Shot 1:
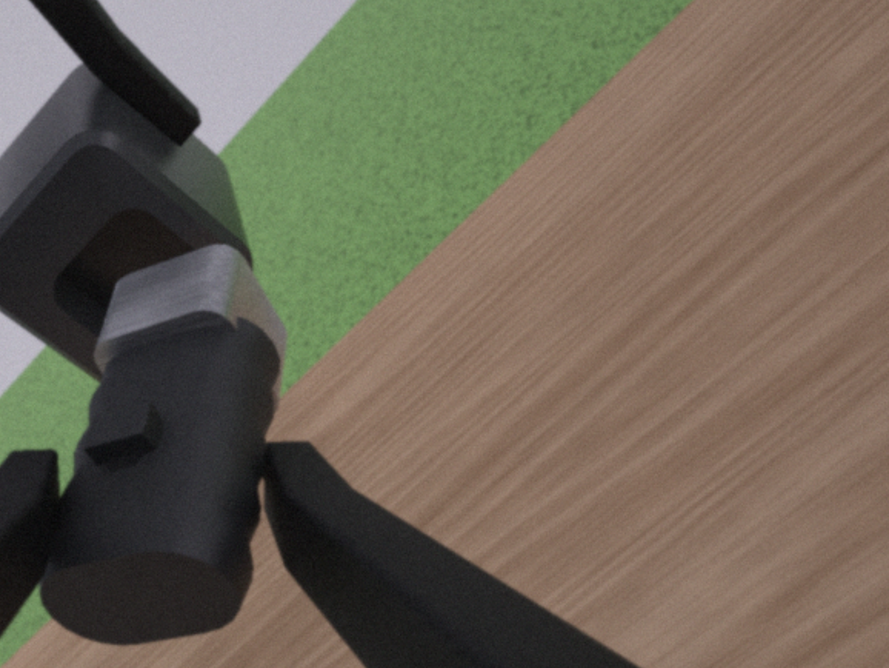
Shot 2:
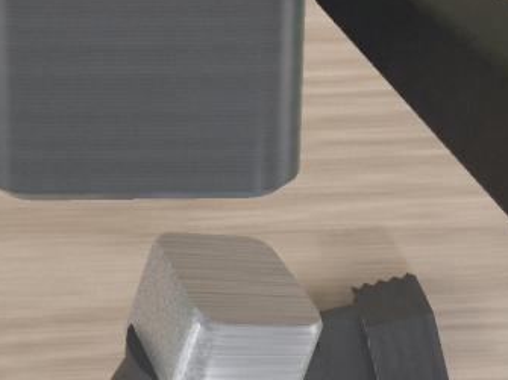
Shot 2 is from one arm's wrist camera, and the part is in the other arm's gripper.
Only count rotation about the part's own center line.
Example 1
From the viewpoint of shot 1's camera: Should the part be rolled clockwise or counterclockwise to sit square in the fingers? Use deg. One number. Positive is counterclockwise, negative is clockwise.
-28

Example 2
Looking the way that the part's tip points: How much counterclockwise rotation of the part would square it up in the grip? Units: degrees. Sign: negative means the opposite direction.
-28

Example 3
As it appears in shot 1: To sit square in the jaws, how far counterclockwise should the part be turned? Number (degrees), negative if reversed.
-28
